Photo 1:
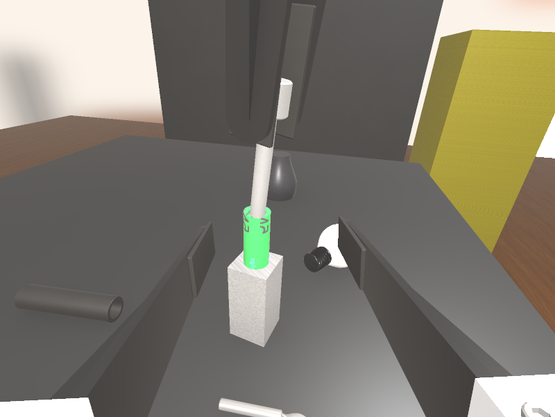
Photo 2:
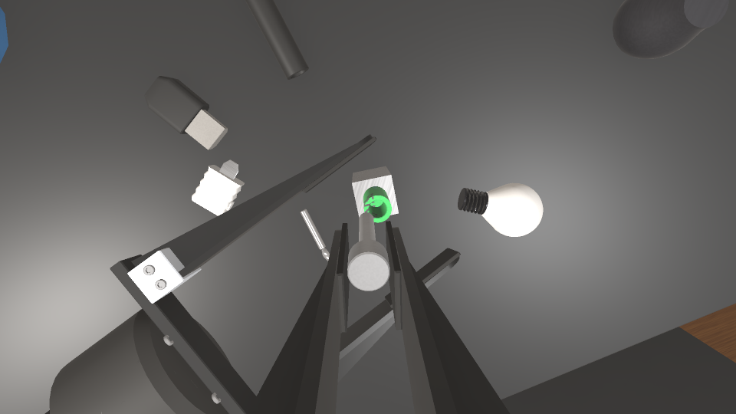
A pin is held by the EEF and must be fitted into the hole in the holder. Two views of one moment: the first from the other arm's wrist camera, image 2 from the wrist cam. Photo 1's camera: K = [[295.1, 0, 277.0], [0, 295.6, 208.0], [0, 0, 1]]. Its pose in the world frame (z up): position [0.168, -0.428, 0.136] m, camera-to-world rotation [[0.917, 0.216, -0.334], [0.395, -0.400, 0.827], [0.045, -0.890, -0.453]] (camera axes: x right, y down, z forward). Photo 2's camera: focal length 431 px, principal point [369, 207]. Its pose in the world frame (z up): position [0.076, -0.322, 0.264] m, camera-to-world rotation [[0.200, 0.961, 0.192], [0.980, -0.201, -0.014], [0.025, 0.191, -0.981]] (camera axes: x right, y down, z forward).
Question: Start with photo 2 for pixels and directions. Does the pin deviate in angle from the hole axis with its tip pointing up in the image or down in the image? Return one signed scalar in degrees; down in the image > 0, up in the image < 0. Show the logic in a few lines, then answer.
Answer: Tip at [366, 219]
50 mm back along its center line: [368, 266]
If it were straight, that would be at [369, 252]
The difference has a component of 14.9 px down in the image
At about 2.87 px/mm, that's 14.9 / 2.87 = 5.2 mm
Its tail end leans asin(5.2 / 50) = 6° that way, so its tip points up in the image
Answer: -6
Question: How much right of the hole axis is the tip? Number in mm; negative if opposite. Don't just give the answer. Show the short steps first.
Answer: Tip at [366, 219], hole at [377, 209]
Gap along the axis ≈ 2.1 mm
Pushed straight in, it lands at [366, 218]
Its miss has a component of 11.6 px left
Scale that way ≈ 2.22 px/mm
Offset = 11.6 / 2.22 = 5.2 mm
Answer: -5.2
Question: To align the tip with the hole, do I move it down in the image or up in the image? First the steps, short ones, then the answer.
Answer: Tip at [366, 219], hole at [377, 209]
Gap along the axis ≈ 2.1 mm
Pushed straight in, it lands at [366, 218]
Its miss has a component of 9.2 px down in the image
Scale that way ≈ 2.17 px/mm
Offset = 9.2 / 2.17 = 4.2 mm
Answer: Up
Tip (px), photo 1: [257, 214]
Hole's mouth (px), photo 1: [257, 211]
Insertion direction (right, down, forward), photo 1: [-0.05, 0.89, 0.45]
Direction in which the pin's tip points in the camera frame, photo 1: [-0.13, 0.85, 0.50]
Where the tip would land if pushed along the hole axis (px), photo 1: [257, 218]
